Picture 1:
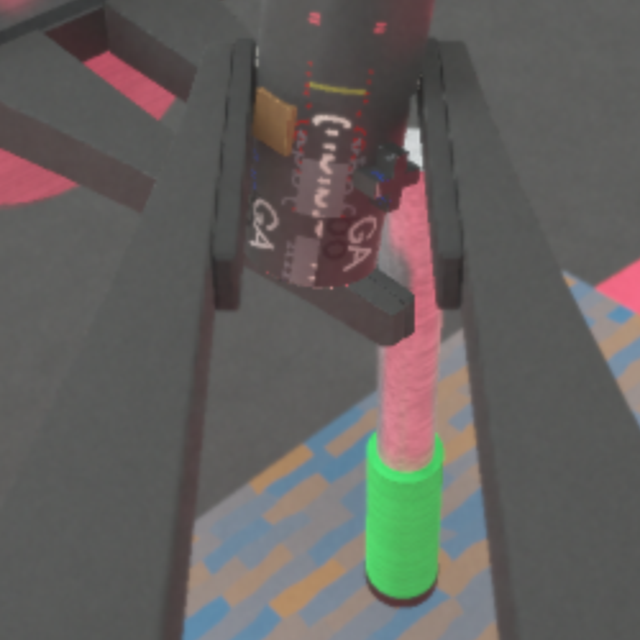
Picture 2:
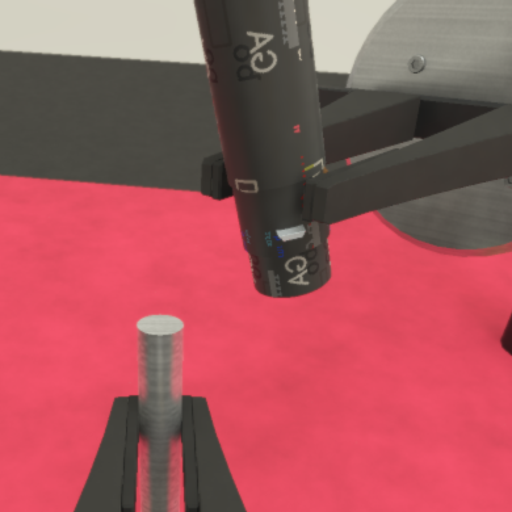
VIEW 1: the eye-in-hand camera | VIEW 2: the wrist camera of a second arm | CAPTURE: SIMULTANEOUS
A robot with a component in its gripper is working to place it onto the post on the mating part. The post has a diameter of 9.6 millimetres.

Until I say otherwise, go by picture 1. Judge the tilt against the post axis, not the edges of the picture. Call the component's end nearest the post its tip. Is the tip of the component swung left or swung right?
It's swung left.
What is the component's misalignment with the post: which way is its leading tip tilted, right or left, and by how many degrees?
Left, 8 degrees
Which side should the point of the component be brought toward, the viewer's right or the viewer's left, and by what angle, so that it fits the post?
The viewer's right, 8°
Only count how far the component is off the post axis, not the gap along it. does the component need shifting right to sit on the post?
yes
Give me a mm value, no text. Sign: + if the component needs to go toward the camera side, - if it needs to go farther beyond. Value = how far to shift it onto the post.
-27
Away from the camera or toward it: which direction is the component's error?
Toward the camera.
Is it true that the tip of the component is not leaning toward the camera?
No
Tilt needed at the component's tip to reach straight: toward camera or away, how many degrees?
Away, 12°
